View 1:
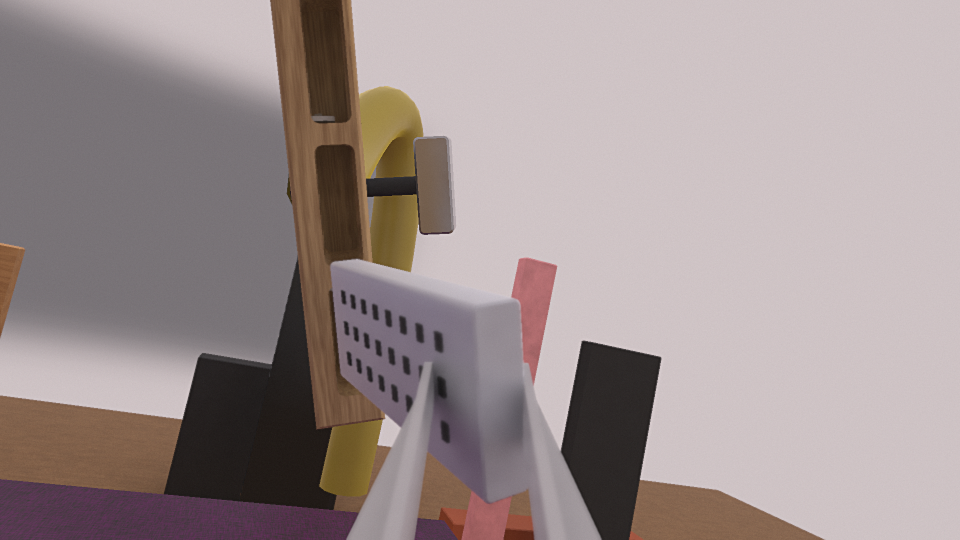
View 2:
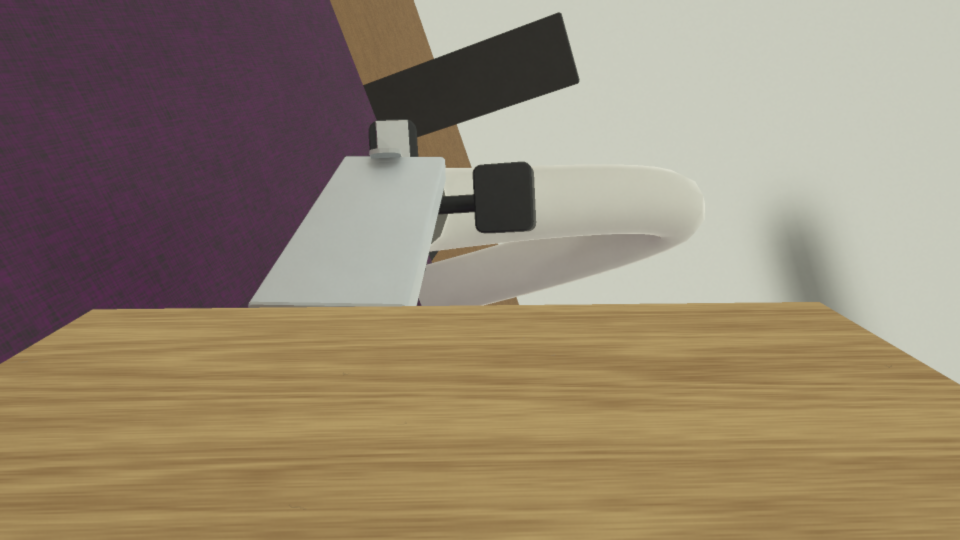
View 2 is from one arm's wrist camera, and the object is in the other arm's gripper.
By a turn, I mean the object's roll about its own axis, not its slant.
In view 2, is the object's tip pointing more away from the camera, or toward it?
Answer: Toward
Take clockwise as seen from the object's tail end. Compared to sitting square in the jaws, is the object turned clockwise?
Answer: No
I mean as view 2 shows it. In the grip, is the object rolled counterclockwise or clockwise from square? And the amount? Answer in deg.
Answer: 4.7° clockwise
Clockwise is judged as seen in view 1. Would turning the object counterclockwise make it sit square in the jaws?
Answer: No
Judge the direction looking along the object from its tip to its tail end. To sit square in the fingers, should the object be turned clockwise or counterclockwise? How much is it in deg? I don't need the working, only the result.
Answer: 4.7° counterclockwise
